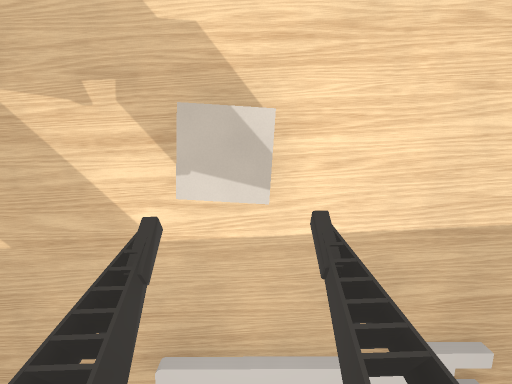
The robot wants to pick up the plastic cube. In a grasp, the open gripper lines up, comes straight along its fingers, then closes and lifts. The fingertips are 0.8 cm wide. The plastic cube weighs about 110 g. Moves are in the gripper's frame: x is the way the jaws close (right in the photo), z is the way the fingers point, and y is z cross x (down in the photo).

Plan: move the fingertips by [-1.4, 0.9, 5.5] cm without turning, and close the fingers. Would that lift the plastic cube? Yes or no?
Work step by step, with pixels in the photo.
Open fingertips: [161, 164] and [274, 160]
Their height above the table: 1.1 cm
Way in: clear.
The fingers overlap it by 4.1 cm from their tips.
Width at the pads: 5.1 cm
Once gripped, the pads press on it head-on.
Weight: about 110 g
Center of mass: [228, 152]
The pads can hold that.
Answer: Yes

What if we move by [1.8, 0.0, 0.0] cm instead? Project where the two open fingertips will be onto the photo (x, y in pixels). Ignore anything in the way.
[197, 221] and [347, 216]
